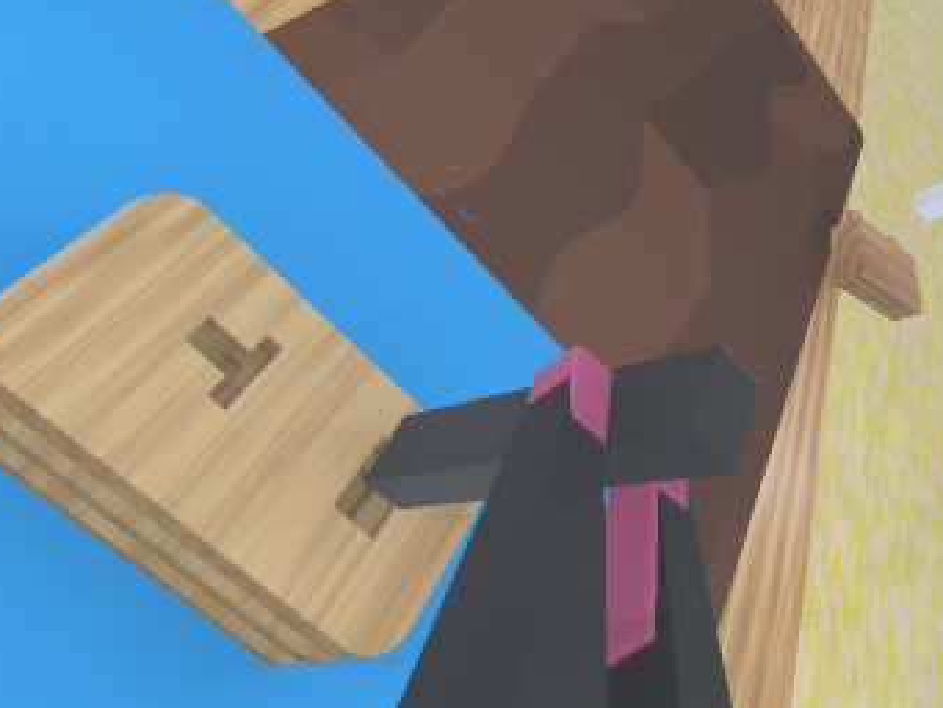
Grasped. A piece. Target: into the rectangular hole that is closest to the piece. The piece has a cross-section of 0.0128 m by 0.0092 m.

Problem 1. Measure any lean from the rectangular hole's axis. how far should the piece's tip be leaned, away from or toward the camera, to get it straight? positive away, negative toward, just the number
-3°
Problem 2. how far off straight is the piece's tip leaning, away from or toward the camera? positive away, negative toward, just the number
+3°
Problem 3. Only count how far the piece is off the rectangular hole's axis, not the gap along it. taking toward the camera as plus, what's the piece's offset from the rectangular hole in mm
-3 mm
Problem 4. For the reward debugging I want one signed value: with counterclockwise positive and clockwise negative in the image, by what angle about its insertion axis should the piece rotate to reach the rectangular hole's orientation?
-5°
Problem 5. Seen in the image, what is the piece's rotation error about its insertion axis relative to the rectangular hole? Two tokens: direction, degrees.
anticlockwise 5
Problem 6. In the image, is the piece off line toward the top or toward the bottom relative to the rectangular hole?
Toward the top
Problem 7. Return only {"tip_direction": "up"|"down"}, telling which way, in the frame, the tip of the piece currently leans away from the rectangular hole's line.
{"tip_direction": "up"}
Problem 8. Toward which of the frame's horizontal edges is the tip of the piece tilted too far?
Toward the top edge
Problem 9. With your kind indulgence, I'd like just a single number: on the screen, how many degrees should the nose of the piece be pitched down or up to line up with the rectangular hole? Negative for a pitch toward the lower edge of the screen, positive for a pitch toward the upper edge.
-3°
